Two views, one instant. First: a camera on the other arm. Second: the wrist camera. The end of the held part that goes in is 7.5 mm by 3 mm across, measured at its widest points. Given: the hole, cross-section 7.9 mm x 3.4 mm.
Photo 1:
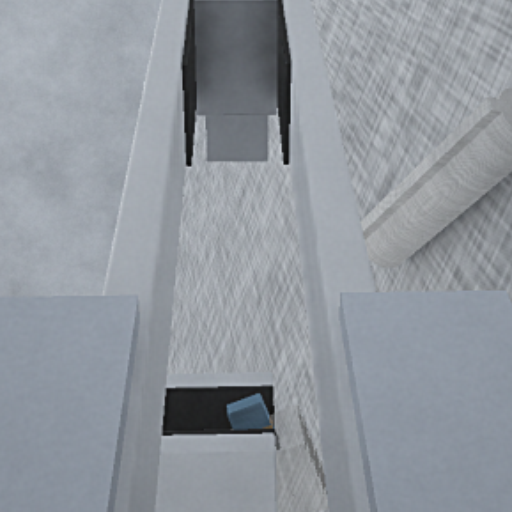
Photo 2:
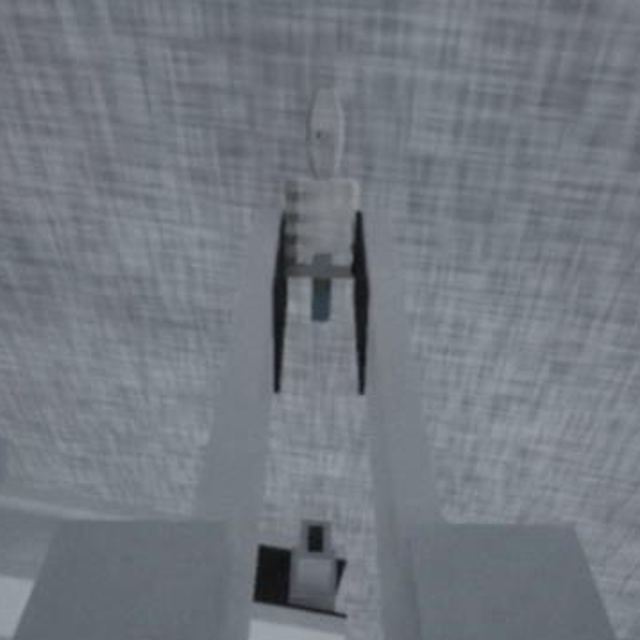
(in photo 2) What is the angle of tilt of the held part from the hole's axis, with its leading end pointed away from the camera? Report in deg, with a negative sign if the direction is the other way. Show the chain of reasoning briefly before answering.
If it were straight, the held part would be seen about 60° from end-on
It's seen about 79° from end-on
Its back end leans 79 - 60 = 19° further from the camera, so its leading end points nearer to the camera
Final answer: -19
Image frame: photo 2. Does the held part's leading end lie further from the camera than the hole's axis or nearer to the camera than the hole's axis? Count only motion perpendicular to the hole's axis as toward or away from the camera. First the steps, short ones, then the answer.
Photo 2: leading end at (321, 318), hole at (315, 537)
Photo 1: leading end at (243, 403), hole at (237, 155)
Let g be the gap along the axis, d the offset away from photo 2's camera, and s the offset to the right in photo 2
s ≈ -1.9 mm
In photo 2 it looks 39.3 mm out along the axis: 0.71 g + 0.7 d = 39.3
In photo 1 it looks 0.7 mm across the axis (right is positive): 1.0 d - 0.01 s = 0.7
Solving: g = 54.7 mm, d = 0.7 mm
Final answer: Further
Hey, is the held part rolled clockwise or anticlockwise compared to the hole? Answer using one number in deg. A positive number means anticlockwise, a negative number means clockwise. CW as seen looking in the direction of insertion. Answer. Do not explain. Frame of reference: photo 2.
-4
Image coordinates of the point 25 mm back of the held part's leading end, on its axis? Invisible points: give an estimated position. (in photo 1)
(283, 499)
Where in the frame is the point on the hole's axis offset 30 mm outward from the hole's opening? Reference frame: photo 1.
(238, 293)
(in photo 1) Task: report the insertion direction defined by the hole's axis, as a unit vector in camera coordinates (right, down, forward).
[-0.01, -0.96, -0.27]
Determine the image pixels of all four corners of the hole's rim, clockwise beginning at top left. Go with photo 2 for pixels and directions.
(308, 524), (323, 525), (323, 551), (307, 550)
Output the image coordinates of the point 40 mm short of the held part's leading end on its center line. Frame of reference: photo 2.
(325, 100)
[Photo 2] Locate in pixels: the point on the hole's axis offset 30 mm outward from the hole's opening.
(323, 427)
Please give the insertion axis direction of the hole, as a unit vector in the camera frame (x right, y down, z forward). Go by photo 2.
[-0.06, 0.88, 0.47]
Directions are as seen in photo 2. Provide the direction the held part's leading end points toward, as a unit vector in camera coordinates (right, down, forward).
[-0.02, 0.99, 0.15]
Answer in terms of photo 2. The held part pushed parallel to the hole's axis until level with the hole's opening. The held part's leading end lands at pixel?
(307, 534)
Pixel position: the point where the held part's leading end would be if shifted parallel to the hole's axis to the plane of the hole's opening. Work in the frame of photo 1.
(241, 159)
